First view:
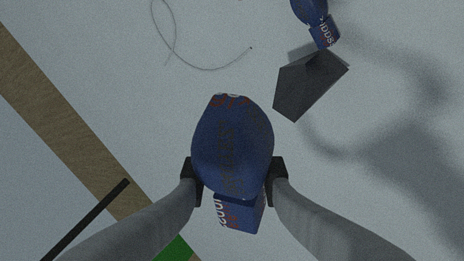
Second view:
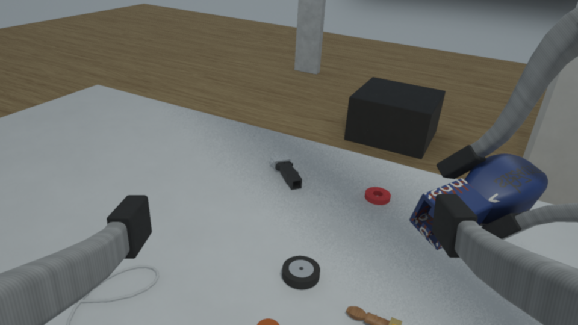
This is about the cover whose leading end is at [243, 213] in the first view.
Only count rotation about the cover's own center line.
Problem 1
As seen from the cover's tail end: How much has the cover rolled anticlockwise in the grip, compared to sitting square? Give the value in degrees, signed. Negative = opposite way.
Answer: -19
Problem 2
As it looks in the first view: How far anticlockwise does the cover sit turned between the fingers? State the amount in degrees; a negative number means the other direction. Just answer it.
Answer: -19
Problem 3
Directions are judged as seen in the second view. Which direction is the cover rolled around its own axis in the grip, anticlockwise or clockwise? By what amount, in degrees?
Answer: 19° anticlockwise
